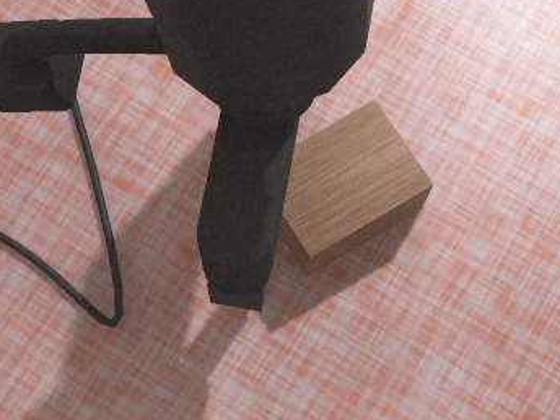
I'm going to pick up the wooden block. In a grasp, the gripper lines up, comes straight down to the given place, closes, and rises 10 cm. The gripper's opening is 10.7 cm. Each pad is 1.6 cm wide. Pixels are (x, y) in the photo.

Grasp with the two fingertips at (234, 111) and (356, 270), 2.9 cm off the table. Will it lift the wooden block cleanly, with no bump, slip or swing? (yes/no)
yes
